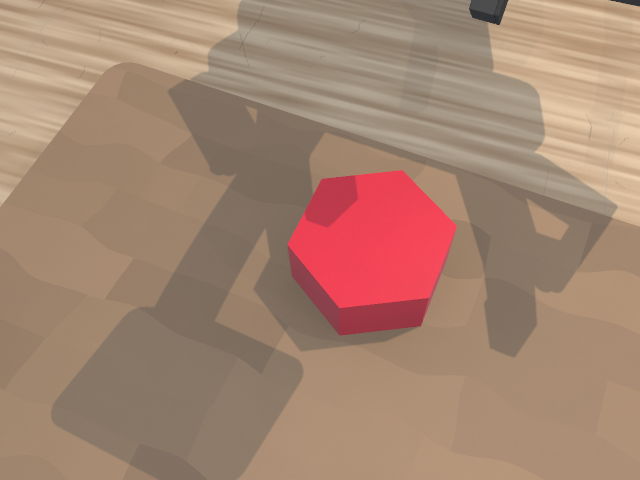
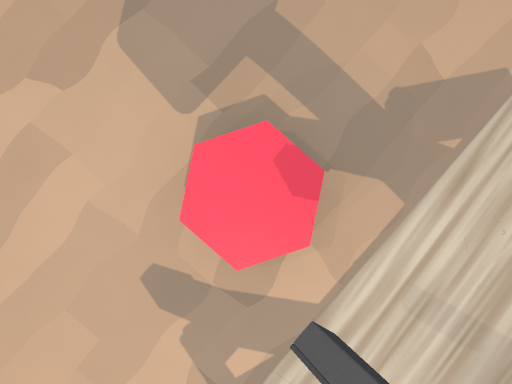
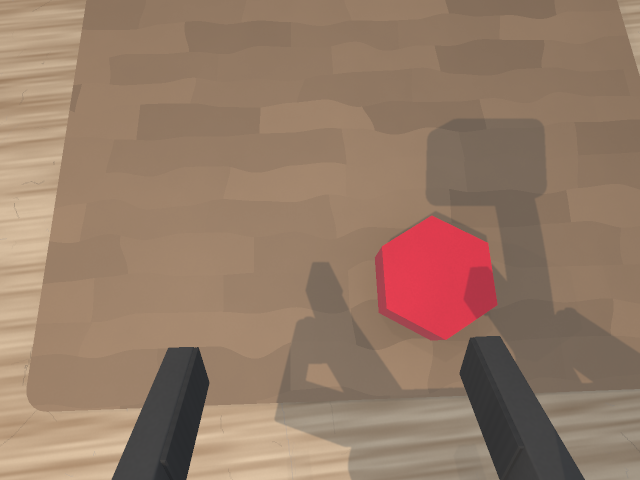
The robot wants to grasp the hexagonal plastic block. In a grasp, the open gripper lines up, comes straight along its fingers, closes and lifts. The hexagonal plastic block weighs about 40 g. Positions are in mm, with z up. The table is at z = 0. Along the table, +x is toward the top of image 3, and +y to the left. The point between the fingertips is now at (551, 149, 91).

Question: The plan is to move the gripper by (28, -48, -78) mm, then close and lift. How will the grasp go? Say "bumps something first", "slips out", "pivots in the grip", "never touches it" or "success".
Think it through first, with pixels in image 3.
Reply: Open fingertips: (365, 291) and (501, 287)
Their height above the table: 13 mm
Way in: clear.
The fingers overlap it by 23 mm from their tips.
Width at the pads: 46 mm
Once gripped, the pads press on it head-on.
Weight: about 40 g
Center of mass: (431, 279)
The pads can hold that.
Answer: success

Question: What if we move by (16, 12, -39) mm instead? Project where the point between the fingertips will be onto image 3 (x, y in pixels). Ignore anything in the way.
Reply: (295, 306)

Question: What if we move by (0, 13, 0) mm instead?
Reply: (280, 360)

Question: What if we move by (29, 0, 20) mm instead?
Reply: (334, 220)

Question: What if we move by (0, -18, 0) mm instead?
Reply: (409, 360)

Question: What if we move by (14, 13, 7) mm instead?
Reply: (277, 299)

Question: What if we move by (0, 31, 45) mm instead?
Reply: (99, 375)
